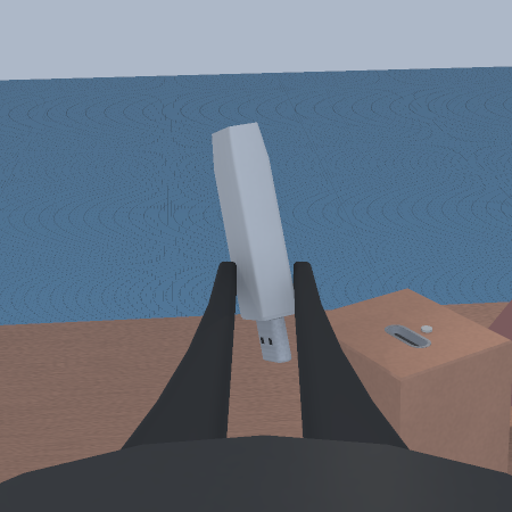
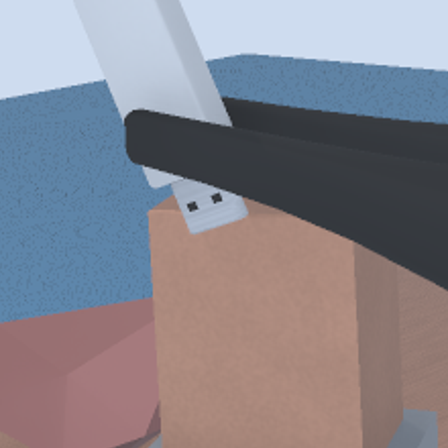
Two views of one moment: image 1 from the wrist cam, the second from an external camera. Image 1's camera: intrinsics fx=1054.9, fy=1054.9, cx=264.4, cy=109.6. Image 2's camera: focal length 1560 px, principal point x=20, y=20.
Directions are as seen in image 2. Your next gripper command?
Tilt the held object's rear end 20° right and 8° to the near side, pivoting on its tip. Turn it 10° counterclockwise, as seen from its rear end. Shift the held object 8.8 mm right and 24.3 mm to the far side. Then slide it straight in.

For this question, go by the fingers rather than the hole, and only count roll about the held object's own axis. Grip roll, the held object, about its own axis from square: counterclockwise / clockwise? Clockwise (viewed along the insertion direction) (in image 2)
Counterclockwise
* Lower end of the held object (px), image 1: x=277, y=360
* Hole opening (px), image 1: x=407, y=336
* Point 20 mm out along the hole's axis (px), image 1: x=410, y=225
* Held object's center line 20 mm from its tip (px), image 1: x=254, y=235
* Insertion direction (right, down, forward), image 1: [0.01, 0.97, 0.23]
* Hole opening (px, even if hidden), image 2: x=288, y=195
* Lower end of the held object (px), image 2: x=220, y=225
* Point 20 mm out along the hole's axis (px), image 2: x=280, y=49
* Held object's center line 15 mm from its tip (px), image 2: x=172, y=110
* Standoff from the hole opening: 2.3 mm
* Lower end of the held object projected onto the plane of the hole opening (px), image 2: x=221, y=243
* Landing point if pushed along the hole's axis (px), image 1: x=277, y=373
